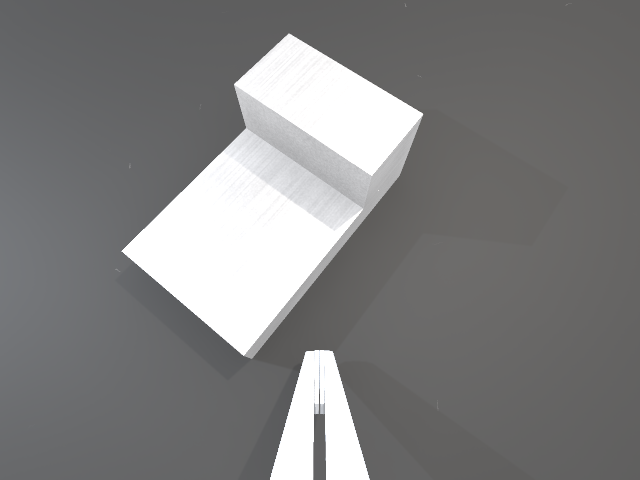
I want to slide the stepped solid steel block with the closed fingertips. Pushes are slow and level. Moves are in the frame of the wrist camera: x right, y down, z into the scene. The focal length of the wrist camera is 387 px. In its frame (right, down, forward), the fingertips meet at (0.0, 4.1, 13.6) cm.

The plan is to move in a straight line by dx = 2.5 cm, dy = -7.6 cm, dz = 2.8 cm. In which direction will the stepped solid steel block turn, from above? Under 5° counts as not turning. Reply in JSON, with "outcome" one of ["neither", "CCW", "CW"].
{"outcome": "CCW"}

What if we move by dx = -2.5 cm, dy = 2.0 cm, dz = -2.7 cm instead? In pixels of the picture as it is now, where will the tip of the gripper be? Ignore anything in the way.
(231, 454)

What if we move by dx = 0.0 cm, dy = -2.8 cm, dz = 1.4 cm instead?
(319, 271)

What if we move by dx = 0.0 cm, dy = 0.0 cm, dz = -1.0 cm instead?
(317, 364)
